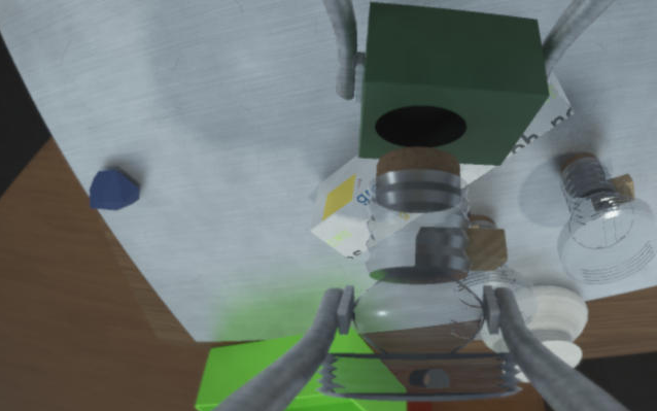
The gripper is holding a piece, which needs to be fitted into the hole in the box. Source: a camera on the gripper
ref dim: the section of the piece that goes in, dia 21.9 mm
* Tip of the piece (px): (418, 164)
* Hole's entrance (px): (420, 128)
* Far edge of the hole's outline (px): (420, 148)
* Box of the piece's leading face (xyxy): [378, 146, 457, 178]
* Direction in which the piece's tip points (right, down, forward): [-0.01, -0.89, 0.45]
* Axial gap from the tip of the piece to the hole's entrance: 0.78 cm
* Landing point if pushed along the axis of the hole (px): (418, 137)
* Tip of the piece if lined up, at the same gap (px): (420, 156)
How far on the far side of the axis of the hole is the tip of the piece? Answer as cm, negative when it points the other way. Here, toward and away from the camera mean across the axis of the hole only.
0.51
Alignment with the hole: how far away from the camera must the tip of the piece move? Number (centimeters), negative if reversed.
-0.51
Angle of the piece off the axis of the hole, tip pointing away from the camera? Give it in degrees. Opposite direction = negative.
0
